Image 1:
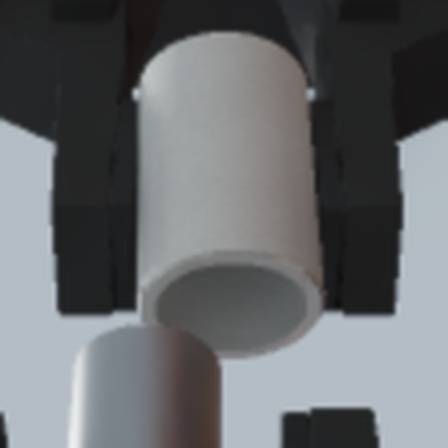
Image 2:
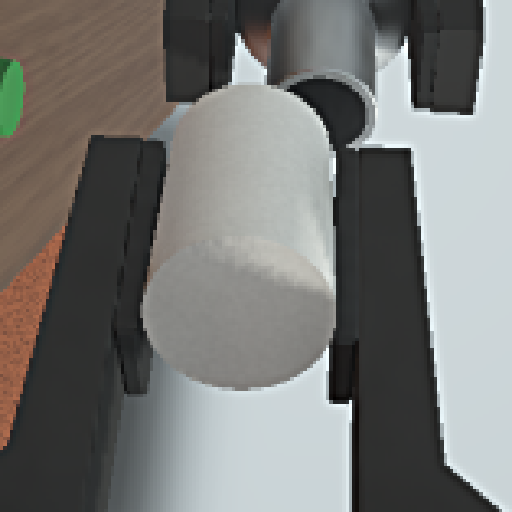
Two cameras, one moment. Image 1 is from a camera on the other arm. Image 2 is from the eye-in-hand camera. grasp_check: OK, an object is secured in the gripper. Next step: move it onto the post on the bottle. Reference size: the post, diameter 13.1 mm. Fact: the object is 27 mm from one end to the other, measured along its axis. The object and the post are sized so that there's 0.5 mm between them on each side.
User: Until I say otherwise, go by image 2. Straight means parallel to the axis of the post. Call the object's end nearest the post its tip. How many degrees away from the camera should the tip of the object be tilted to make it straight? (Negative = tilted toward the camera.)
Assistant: -7°
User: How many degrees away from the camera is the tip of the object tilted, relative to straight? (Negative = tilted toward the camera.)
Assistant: 7°
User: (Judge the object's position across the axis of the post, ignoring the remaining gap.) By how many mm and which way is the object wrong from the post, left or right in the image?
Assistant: 7.4 mm left
